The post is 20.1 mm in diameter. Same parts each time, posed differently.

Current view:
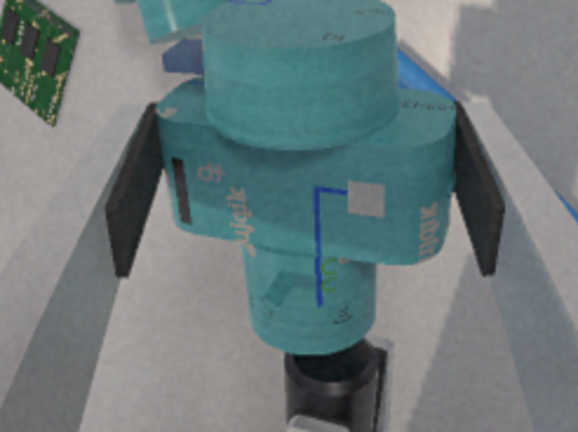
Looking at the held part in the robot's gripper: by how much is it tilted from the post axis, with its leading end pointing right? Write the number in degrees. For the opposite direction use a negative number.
2
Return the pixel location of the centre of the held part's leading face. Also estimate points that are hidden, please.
(312, 312)
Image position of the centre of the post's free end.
(331, 353)
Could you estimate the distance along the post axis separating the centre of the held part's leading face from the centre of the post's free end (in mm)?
8.7 mm

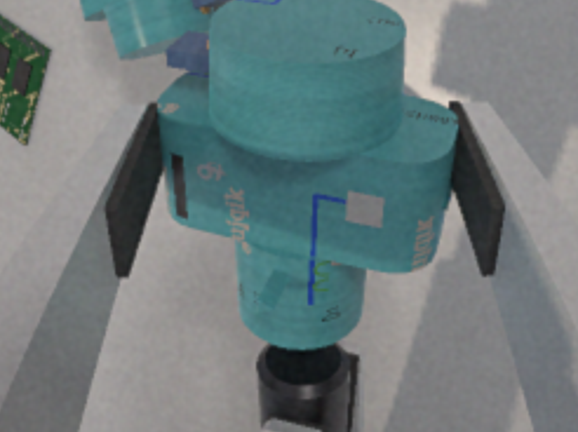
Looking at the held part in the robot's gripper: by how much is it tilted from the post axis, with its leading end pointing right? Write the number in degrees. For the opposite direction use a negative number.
-1
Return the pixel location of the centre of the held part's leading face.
(300, 304)
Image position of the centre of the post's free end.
(303, 358)
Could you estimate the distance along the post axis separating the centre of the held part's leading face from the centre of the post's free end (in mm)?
10.8 mm

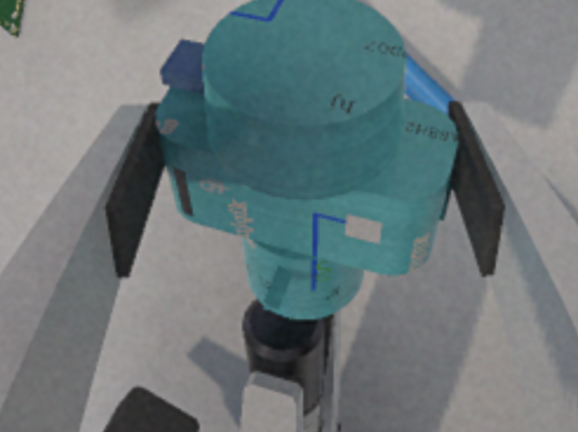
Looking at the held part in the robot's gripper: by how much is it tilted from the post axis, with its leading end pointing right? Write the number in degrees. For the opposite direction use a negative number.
0
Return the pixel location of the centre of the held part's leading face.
(305, 268)
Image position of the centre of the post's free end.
(283, 320)
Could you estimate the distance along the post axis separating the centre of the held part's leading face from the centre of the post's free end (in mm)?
20.3 mm

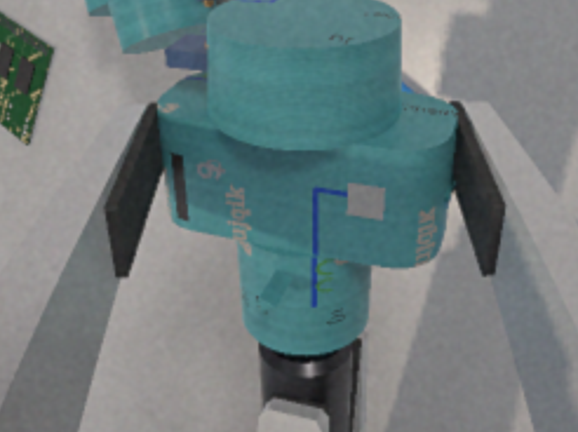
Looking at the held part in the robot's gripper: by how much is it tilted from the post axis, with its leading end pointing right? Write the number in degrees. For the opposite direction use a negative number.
0
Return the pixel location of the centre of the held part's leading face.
(305, 312)
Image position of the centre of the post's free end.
(305, 337)
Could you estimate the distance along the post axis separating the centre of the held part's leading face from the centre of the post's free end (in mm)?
6.8 mm

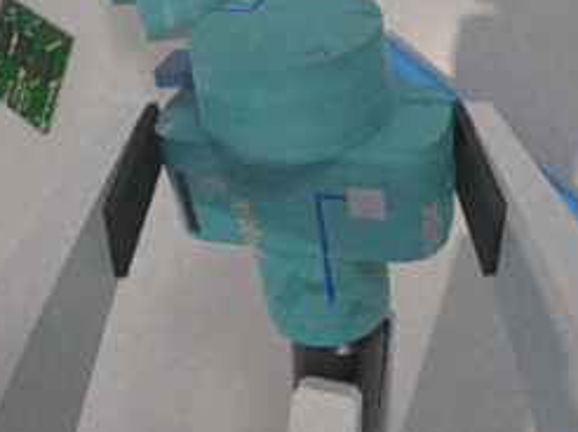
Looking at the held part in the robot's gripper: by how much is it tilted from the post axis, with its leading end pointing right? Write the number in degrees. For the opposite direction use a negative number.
7
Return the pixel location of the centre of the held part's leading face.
(328, 300)
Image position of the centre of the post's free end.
(338, 315)
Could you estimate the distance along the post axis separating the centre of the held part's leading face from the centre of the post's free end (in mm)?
4.4 mm

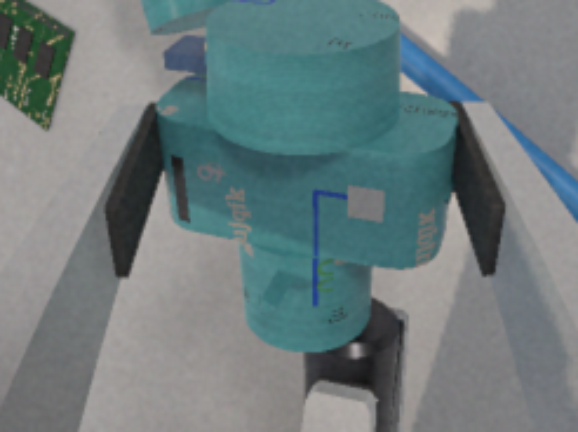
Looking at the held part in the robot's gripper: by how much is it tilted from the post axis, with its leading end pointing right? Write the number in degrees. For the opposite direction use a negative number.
0
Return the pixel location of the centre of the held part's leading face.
(307, 309)
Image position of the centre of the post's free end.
(351, 317)
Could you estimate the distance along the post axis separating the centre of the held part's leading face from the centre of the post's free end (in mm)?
1.2 mm

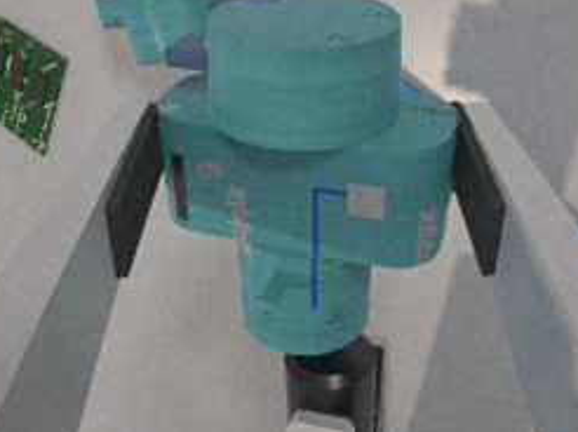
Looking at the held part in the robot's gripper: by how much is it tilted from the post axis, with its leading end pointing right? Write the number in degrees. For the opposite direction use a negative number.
-1
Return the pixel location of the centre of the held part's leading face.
(305, 312)
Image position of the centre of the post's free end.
(330, 349)
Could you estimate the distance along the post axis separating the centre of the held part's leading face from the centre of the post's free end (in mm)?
10.7 mm

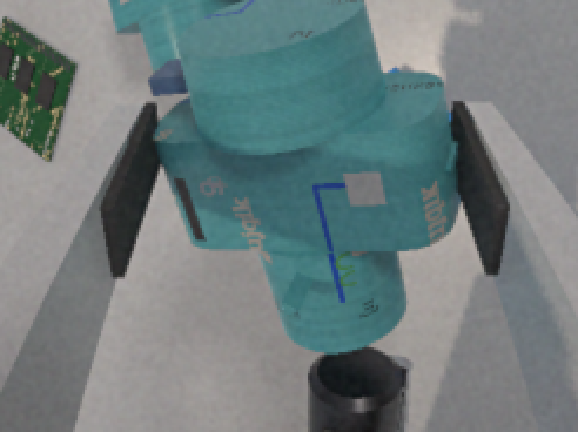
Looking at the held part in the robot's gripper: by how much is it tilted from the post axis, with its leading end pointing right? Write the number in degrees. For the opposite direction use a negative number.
13
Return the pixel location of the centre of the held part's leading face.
(344, 309)
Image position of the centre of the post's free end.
(356, 370)
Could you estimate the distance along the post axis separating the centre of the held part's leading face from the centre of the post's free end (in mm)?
12.2 mm
